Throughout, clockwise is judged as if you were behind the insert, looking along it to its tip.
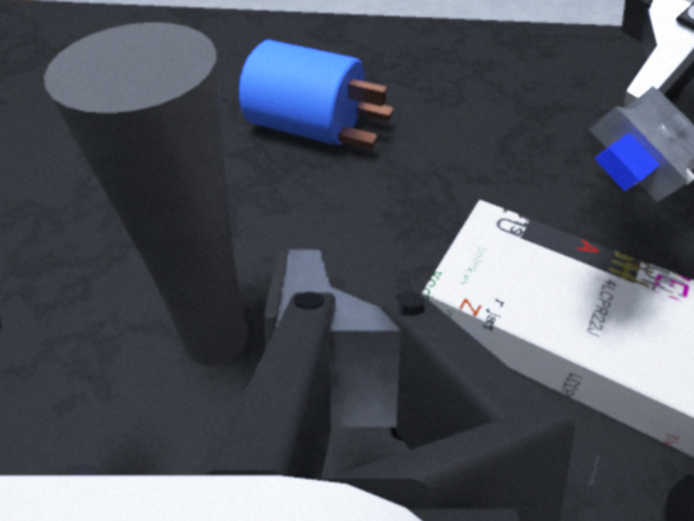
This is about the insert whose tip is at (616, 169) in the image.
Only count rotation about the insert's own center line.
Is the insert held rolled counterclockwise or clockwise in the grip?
counterclockwise
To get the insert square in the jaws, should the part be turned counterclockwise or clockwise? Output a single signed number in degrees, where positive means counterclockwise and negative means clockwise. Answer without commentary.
-16.4
